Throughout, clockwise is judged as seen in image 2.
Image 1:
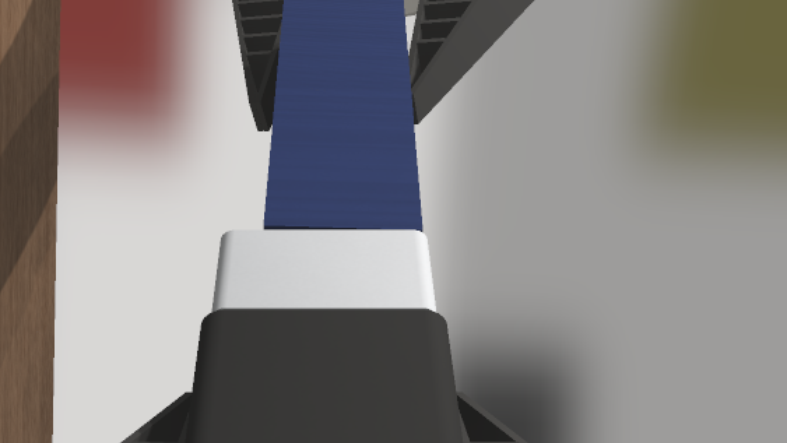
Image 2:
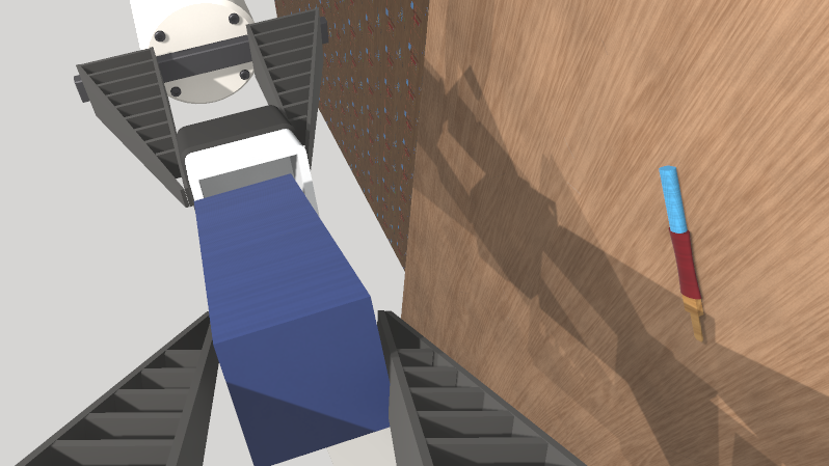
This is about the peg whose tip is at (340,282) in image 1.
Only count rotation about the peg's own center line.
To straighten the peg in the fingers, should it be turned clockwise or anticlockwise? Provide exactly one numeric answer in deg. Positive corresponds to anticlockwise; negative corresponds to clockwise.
-13
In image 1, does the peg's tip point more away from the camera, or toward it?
Toward
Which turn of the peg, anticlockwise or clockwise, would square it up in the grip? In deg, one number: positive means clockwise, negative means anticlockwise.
13
